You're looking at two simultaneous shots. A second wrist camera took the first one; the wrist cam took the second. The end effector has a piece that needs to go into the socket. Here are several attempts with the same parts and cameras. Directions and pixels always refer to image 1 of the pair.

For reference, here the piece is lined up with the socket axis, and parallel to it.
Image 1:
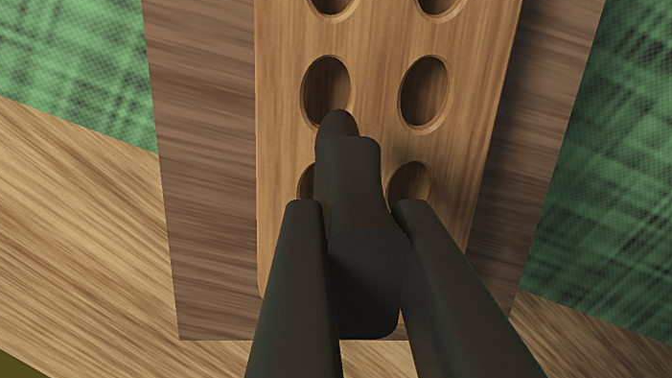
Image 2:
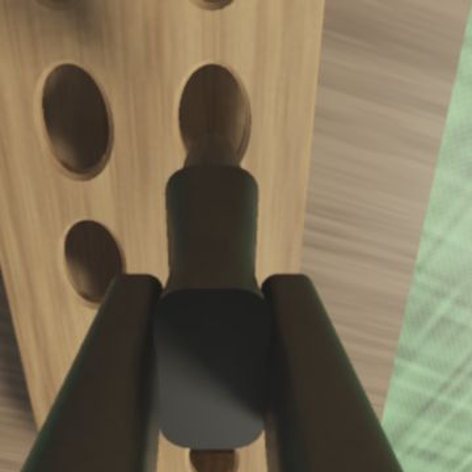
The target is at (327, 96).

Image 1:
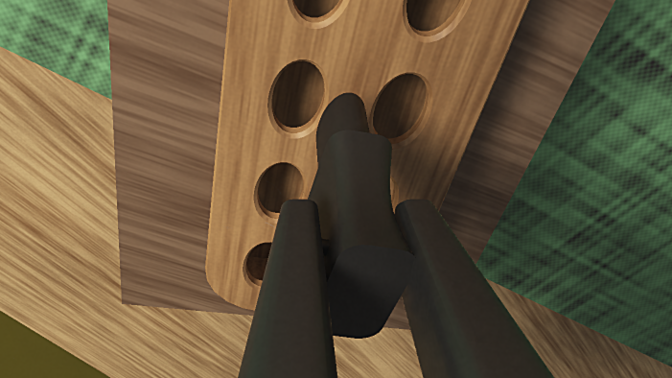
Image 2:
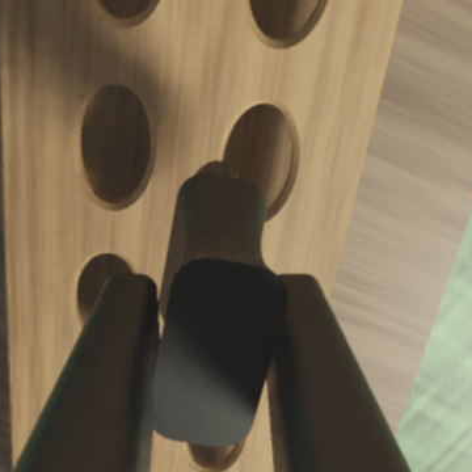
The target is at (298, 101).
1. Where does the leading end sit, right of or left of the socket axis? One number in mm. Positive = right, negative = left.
6.7
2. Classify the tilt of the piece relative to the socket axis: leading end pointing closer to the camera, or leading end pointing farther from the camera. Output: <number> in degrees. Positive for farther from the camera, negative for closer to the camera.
-1.2
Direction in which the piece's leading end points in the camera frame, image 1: [0.02, -0.66, 0.75]

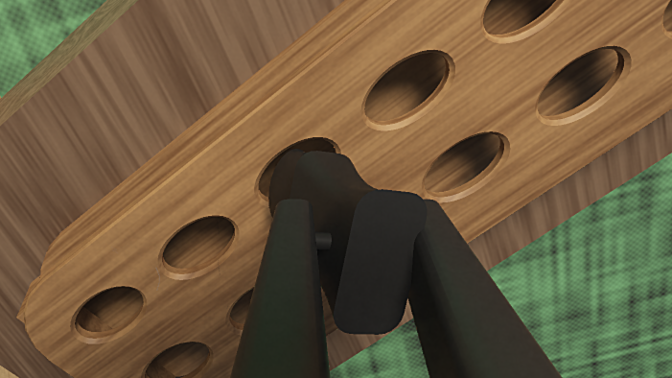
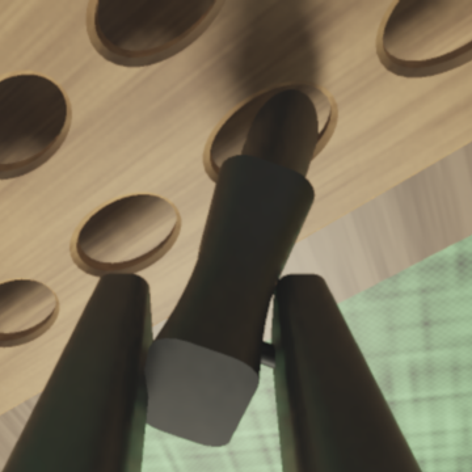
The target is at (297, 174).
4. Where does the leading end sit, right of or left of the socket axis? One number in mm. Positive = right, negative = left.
-1.9
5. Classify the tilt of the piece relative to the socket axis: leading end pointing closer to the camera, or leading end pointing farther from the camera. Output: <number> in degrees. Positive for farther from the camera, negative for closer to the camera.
10.1
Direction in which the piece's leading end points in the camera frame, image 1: [-0.28, -0.24, 0.93]
